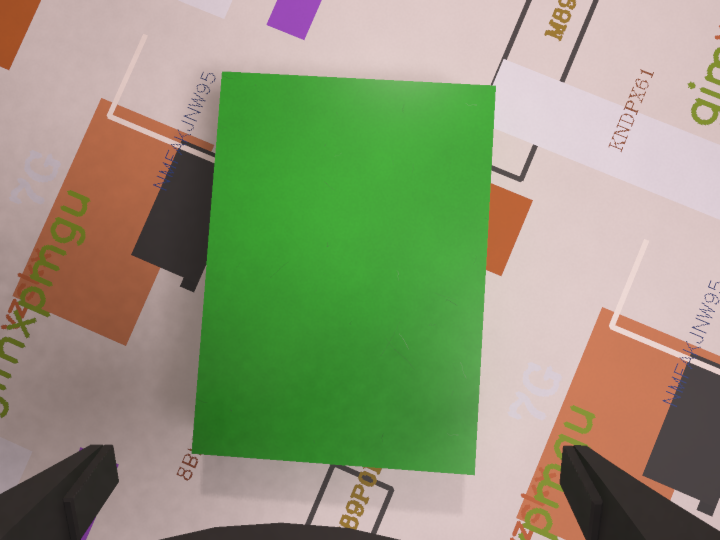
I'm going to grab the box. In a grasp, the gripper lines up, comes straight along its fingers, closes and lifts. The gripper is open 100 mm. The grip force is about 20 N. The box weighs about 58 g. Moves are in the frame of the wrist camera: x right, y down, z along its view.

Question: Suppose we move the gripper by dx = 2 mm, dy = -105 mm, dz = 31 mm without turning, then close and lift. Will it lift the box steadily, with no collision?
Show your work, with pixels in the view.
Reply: Open fingertips: (170, 51) and (530, 43)
Their height above the table: 40 mm
Way in: clear.
Between the pads: nothing. They close 42 mm to the side of it.
Answer: No

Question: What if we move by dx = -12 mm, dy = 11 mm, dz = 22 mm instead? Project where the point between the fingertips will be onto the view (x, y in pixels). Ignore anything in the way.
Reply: (293, 475)

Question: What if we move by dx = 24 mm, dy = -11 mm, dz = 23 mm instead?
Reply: (430, 394)
